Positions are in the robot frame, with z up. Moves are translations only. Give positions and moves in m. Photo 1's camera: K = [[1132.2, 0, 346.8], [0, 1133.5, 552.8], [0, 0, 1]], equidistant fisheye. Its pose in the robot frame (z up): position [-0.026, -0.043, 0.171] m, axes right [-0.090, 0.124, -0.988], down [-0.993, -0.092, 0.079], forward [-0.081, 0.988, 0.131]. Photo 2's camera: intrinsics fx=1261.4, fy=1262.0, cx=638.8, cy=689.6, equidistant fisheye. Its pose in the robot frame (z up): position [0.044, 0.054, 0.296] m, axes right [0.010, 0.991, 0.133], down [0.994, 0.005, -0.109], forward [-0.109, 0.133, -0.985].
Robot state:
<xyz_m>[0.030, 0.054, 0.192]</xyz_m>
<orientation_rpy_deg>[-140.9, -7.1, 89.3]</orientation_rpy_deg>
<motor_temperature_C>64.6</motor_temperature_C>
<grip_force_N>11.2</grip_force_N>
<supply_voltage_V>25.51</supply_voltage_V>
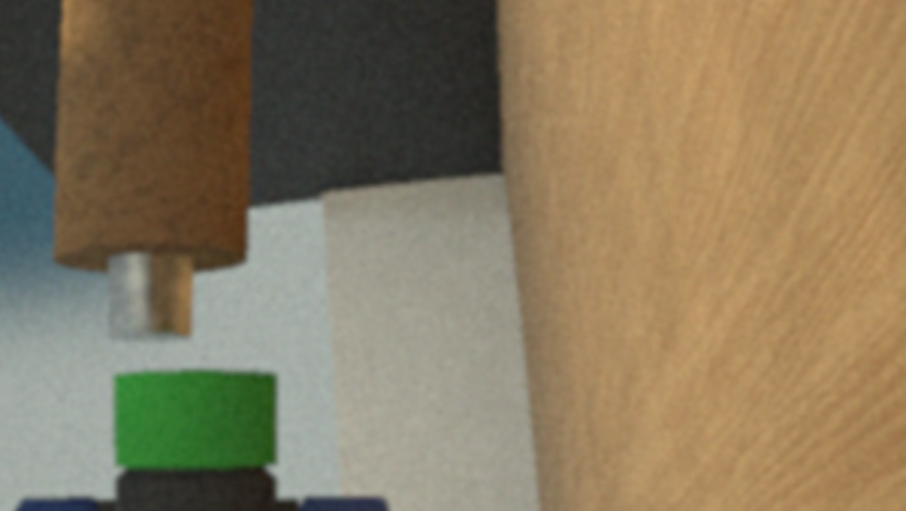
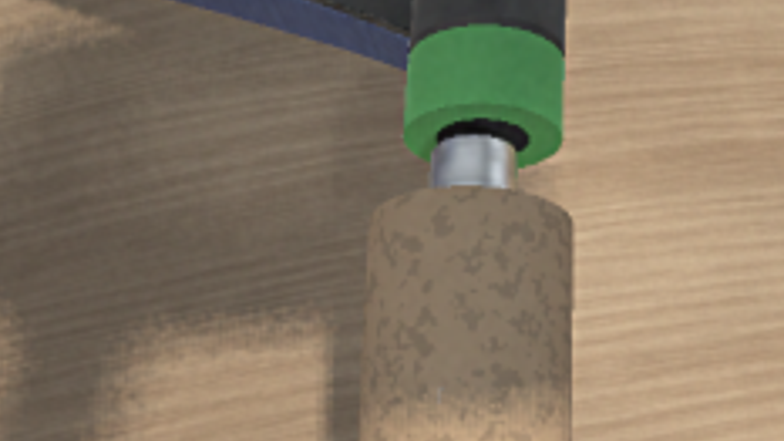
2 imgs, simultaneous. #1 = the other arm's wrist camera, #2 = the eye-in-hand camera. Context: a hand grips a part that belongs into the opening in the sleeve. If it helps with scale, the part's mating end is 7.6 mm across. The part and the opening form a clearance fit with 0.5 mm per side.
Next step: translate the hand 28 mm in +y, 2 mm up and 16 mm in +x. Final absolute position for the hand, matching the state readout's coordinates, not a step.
[0.046, 0.082, 0.194]
